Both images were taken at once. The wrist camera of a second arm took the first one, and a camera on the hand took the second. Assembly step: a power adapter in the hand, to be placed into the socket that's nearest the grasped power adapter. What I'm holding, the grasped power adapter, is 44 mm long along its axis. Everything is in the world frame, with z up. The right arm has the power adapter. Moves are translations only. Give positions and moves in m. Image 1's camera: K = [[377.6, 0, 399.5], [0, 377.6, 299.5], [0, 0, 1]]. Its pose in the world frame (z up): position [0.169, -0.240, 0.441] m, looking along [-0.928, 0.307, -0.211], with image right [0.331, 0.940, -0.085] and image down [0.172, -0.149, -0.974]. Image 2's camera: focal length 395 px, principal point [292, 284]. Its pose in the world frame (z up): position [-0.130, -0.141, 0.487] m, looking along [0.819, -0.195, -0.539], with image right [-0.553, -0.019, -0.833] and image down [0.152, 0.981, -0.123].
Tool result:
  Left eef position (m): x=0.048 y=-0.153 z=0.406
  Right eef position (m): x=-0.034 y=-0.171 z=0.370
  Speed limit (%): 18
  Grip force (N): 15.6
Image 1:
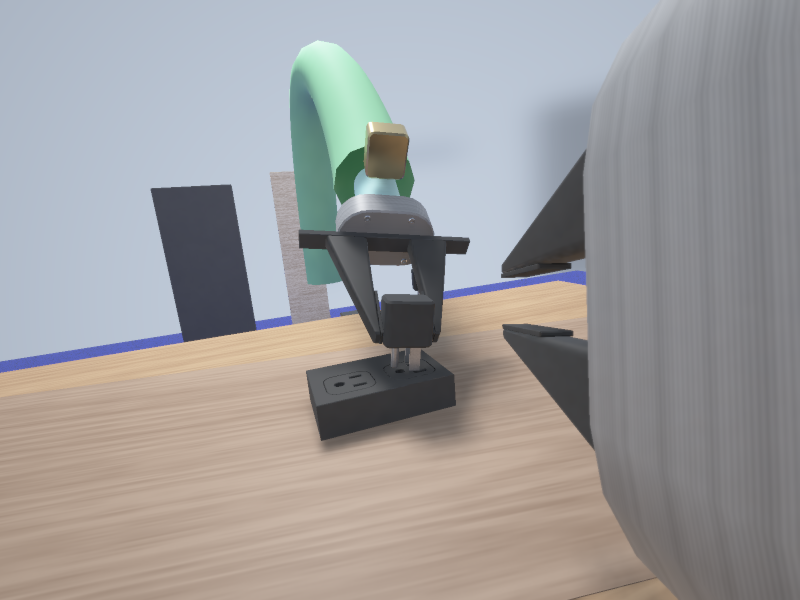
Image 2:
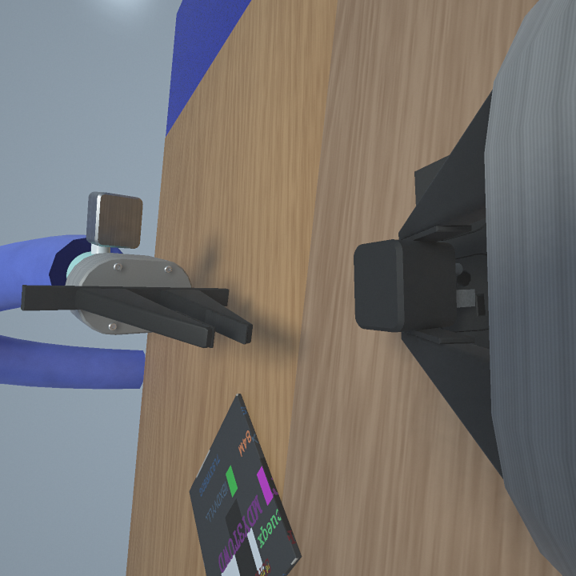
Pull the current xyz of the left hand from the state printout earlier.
x=0.048 y=-0.153 z=0.406
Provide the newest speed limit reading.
18%
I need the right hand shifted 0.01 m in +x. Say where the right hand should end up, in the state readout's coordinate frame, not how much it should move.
x=-0.024 y=-0.171 z=0.370
